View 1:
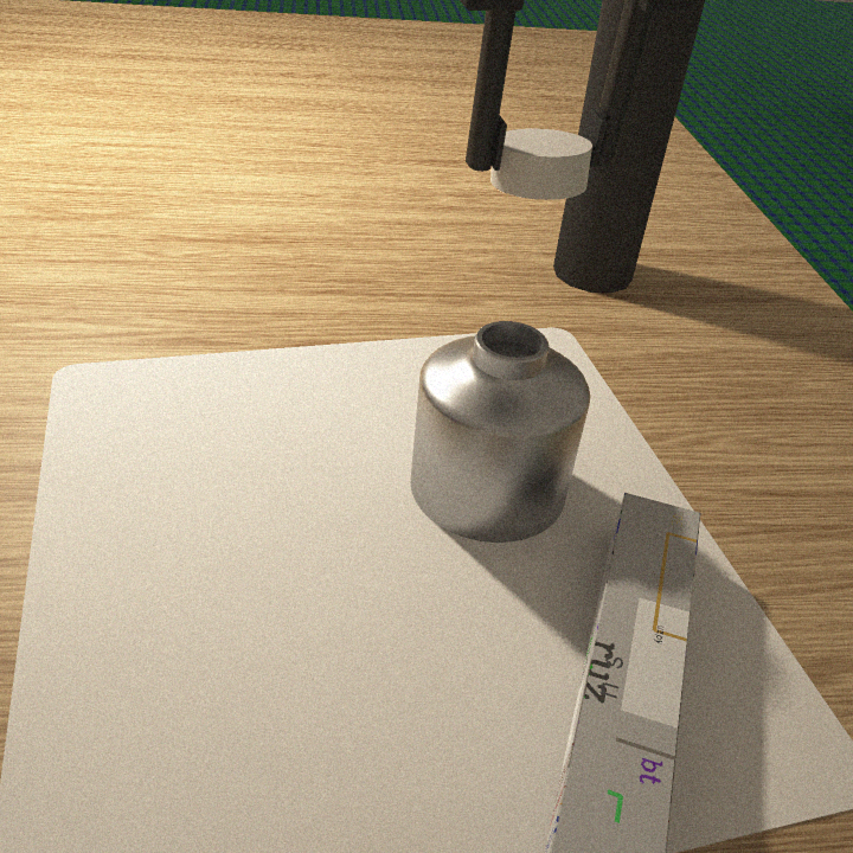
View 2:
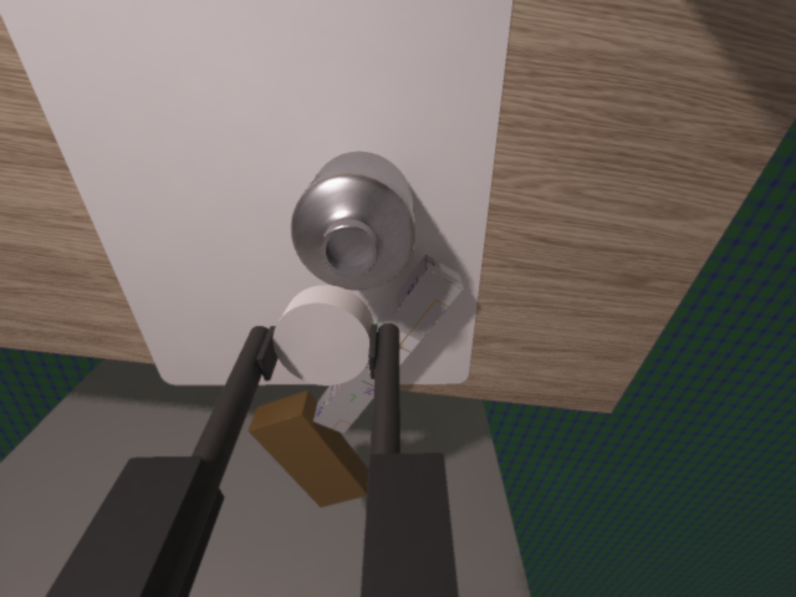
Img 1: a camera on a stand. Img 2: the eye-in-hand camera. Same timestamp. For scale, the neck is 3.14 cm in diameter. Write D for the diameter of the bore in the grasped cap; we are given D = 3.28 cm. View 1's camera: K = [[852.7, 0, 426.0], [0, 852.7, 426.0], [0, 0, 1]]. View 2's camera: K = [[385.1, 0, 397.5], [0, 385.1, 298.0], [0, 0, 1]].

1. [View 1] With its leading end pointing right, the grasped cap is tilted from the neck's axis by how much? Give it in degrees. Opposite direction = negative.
+4
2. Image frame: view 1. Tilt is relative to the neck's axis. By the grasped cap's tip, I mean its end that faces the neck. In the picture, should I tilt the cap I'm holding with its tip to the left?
Yes
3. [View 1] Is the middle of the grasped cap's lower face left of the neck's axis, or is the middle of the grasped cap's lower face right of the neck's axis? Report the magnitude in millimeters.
0 mm
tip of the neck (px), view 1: [512, 340]
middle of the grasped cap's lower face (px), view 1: [538, 183]
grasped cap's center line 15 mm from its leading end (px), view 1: [542, 142]
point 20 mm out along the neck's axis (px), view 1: [519, 298]
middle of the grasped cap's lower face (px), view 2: [329, 325]
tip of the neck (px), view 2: [349, 252]
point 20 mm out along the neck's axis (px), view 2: [344, 269]
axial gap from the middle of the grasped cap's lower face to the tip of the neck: 69 mm
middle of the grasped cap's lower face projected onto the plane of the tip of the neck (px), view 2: [349, 252]
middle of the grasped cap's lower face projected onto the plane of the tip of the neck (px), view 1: [512, 339]
